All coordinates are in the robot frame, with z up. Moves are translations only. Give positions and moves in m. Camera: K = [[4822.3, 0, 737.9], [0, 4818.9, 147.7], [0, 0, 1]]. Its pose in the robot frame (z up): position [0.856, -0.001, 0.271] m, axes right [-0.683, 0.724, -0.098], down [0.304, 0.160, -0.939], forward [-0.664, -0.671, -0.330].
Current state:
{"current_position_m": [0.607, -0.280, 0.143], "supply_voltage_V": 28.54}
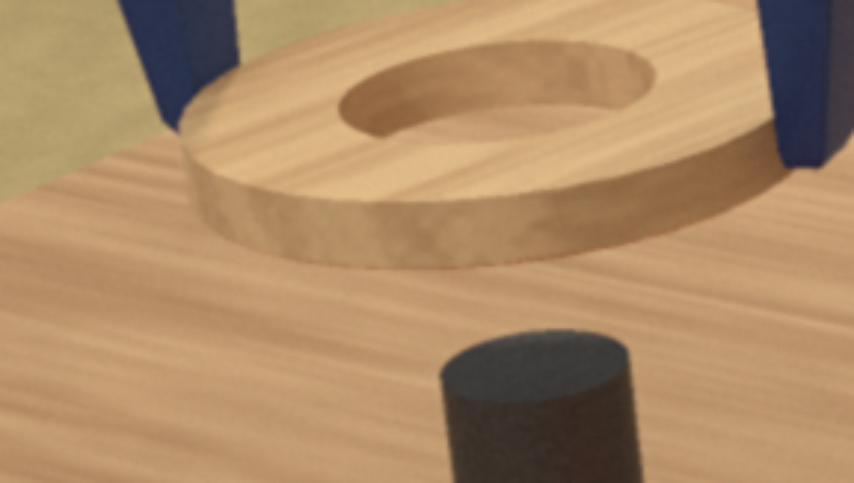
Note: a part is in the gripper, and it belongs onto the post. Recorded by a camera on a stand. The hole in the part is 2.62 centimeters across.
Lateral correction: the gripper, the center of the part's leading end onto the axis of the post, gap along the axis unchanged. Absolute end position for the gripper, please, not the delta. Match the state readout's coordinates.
[0.606, -0.281, 0.143]
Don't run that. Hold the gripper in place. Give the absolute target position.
[0.607, -0.280, 0.143]
